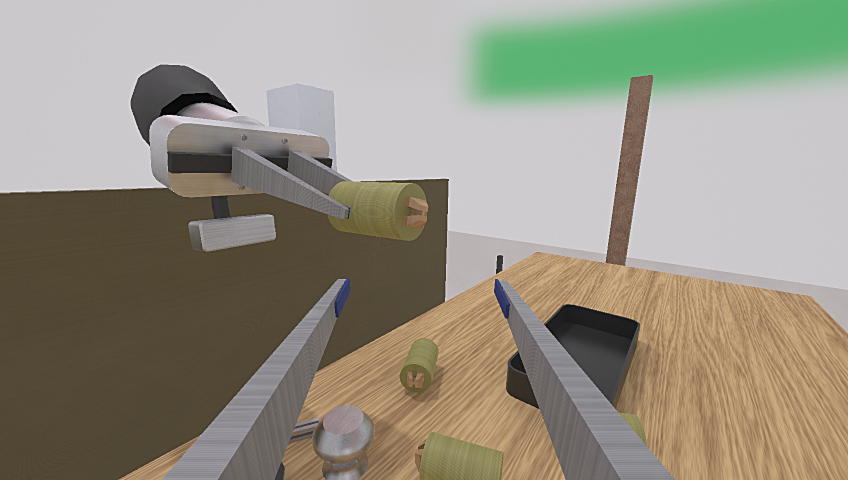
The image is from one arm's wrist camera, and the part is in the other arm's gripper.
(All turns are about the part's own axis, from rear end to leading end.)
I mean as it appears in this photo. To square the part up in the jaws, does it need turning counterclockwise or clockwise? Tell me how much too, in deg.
Counterclockwise, 12 deg

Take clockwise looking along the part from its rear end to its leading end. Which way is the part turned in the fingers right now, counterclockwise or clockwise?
Counterclockwise

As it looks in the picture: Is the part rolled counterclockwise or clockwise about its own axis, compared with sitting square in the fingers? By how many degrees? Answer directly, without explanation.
Clockwise, 12 deg

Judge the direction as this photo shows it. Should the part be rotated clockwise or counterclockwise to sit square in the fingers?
Counterclockwise
